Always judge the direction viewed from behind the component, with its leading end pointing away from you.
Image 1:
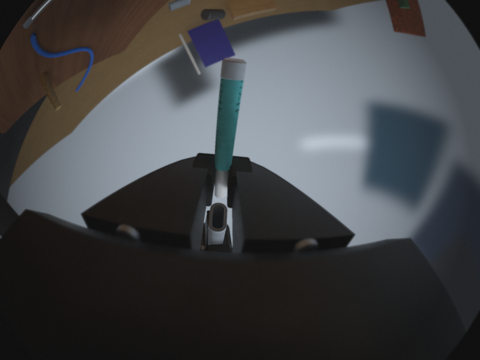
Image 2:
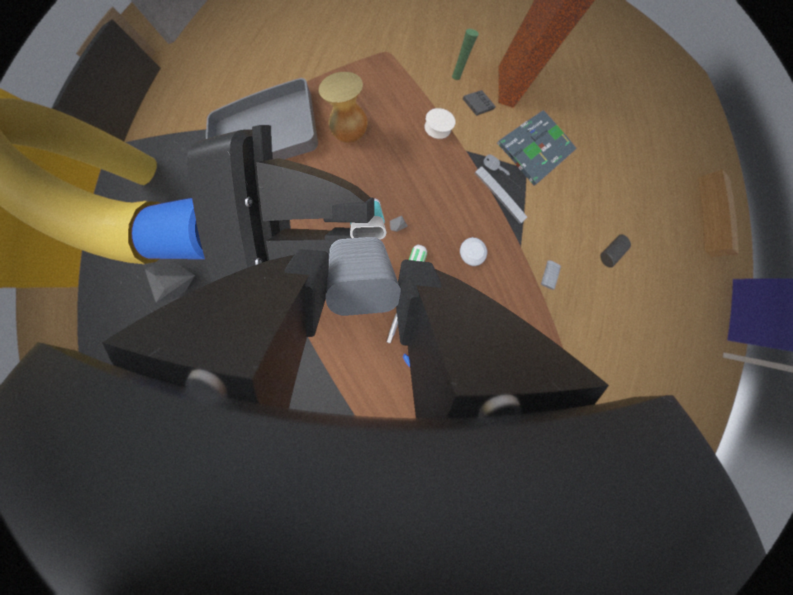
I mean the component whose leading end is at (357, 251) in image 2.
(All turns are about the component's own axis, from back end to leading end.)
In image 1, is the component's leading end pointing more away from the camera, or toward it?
toward
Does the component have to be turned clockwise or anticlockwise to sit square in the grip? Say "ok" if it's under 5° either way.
clockwise
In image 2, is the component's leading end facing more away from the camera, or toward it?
away
